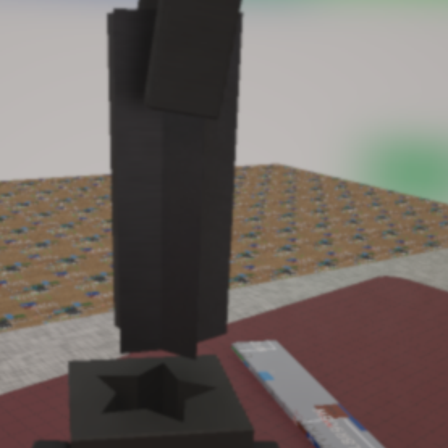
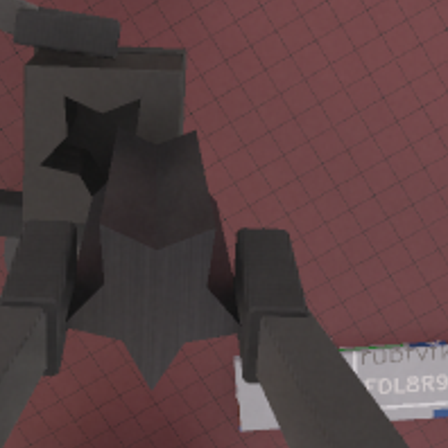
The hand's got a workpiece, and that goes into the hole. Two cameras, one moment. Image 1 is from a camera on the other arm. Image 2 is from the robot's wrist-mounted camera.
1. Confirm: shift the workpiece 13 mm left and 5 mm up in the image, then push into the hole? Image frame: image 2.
Yes. It's already straight, so go ahead.
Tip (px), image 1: x=166, y=336
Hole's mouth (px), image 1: x=152, y=391
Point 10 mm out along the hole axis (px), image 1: x=153, y=351
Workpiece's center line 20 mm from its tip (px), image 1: x=167, y=256
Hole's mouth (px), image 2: x=101, y=148
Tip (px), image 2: x=155, y=179
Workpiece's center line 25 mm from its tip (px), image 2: x=155, y=212
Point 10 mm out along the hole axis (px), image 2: x=97, y=159
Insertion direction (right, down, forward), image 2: [0.01, -0.18, 0.98]
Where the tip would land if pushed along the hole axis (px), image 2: x=155, y=171
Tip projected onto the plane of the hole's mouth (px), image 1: x=166, y=365
